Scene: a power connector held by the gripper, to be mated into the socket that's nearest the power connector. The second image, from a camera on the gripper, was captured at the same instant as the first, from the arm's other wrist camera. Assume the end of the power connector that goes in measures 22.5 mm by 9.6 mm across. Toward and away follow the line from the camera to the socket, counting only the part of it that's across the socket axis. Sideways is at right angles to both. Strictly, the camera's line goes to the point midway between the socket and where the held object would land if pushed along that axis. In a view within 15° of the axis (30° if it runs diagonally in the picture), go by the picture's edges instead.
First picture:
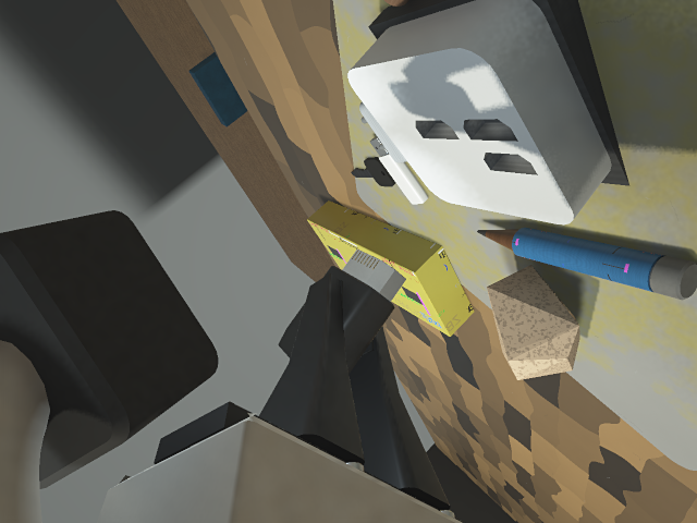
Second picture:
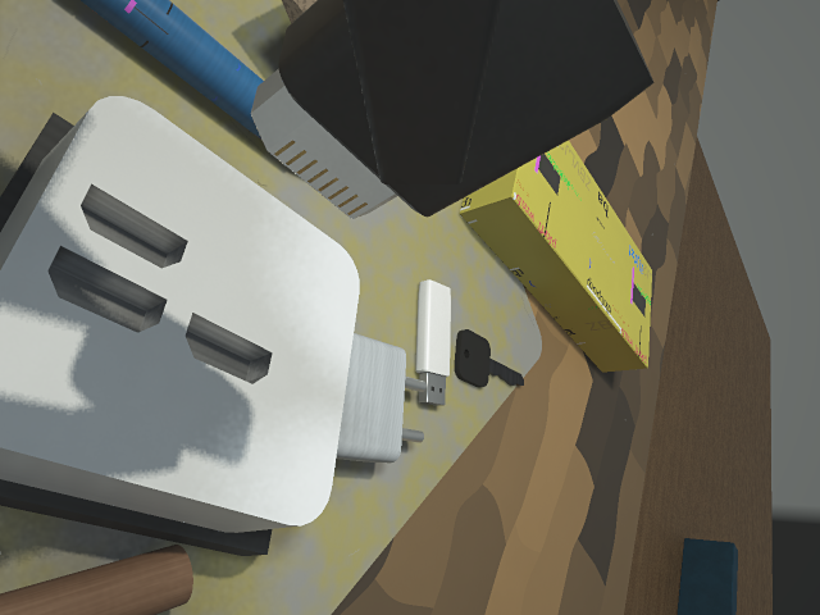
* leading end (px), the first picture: (378, 262)
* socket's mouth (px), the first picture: (486, 130)
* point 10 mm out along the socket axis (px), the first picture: (469, 150)
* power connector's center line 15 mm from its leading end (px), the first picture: (352, 299)
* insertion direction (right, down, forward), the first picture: [0.63, -0.76, 0.15]
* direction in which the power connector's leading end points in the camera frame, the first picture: [0.58, -0.81, 0.09]
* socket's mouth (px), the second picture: (108, 294)
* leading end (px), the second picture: (314, 164)
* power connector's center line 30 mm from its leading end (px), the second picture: (499, 35)
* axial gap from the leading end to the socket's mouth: 60.8 mm
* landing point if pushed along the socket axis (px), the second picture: (109, 295)
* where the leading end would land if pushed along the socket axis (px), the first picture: (486, 130)

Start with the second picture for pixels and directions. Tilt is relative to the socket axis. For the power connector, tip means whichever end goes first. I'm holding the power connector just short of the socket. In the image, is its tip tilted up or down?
Down

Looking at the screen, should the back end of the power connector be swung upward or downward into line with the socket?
downward

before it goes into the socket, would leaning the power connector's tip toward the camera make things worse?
yes

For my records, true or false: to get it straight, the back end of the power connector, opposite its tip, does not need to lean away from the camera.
True

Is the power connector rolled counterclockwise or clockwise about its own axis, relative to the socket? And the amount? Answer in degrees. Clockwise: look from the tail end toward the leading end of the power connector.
0°
